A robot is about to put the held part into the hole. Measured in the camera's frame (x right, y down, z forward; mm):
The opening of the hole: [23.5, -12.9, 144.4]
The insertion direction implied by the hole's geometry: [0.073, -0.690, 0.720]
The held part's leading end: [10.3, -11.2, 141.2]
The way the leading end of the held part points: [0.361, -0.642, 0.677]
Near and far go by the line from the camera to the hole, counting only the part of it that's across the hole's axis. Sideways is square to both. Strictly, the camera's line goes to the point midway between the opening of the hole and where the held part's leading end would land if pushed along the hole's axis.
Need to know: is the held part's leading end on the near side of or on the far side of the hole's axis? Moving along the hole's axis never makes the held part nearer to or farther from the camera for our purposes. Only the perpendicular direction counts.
near side
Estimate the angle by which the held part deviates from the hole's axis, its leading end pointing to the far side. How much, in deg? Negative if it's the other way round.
2
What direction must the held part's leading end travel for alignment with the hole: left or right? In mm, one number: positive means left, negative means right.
-12.8
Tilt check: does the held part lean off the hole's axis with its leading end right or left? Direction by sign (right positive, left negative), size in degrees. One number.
17
